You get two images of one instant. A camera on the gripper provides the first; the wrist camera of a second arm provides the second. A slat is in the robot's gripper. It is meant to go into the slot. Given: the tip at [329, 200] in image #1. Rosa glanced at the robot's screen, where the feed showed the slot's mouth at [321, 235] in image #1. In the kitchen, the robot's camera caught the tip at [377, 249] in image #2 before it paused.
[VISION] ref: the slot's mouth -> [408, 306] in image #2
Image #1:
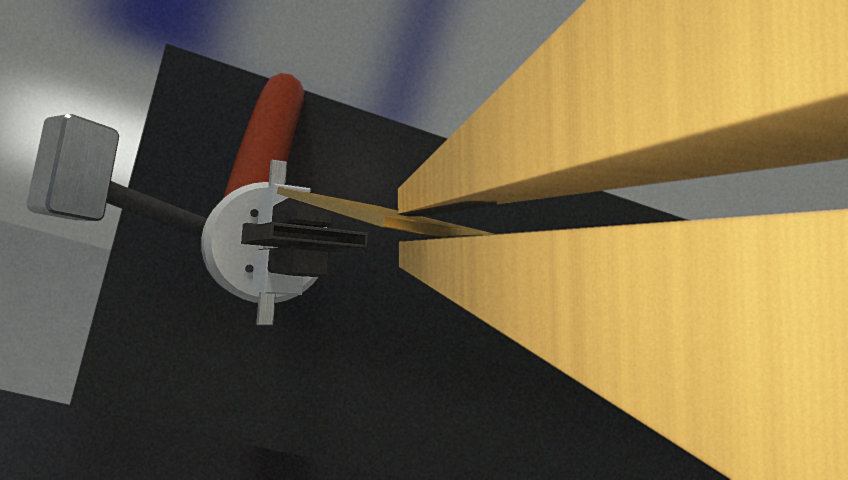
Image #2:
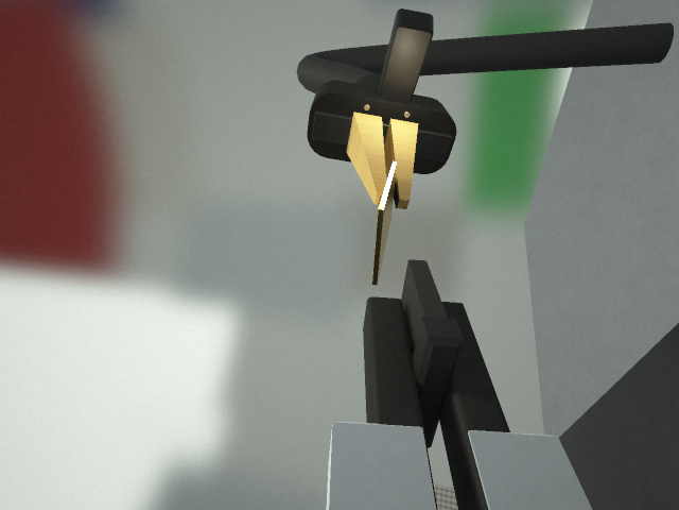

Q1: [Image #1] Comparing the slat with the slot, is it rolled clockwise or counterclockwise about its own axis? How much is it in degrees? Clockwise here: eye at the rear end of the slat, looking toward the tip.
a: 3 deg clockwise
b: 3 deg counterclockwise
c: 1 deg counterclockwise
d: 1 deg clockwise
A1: a
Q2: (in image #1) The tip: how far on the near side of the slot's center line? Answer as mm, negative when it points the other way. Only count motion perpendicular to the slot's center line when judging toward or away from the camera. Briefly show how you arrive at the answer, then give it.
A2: Image #1: tip at [329, 200], slot at [321, 235]
Image #2: tip at [377, 249], slot at [408, 306]
Let g be the gap along the axis, d the offset away from image #1's camera, and s the offset downward in image #1
s ≈ -13.3 mm
In image #1 it looks 4.2 mm out along the axis: 0.35 g + 0.93 d + 0.08 s = 4.2
In image #2 it looks 28.2 mm out along the axis: 0.61 g - 0.65 d - 0.46 s = 28.2
Solving: g = 30.1 mm, d = -5.7 mm
Final answer: 5.7
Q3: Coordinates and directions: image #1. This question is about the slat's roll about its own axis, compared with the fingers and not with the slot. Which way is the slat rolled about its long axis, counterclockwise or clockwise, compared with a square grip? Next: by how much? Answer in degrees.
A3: Clockwise, 8 deg
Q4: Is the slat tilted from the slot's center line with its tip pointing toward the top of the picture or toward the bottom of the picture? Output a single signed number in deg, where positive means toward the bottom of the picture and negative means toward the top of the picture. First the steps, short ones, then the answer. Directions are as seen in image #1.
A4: Tip at [329, 200]
50 mm back along its center line: [390, 216]
If it were straight, that would be at [394, 184]
The difference has a component of 31.1 px toward the bottom of the picture
At about 3.52 px/mm, that's 31.1 / 3.52 = 8.8 mm
Its rear end leans asin(8.8 / 50) = 10° that way, so its tip points toward the top of the picture
Final answer: -10
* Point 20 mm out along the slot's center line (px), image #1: [339, 233]
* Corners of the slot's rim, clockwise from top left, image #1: [274, 225], [365, 235], [364, 244], [273, 236]
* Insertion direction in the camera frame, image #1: [-0.53, 0.02, 0.85]
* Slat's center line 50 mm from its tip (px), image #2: [387, 210]
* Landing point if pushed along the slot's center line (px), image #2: [383, 285]
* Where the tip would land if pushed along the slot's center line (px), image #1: [303, 206]
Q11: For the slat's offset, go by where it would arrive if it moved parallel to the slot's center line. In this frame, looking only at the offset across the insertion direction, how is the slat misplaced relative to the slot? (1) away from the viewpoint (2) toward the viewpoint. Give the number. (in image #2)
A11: 2
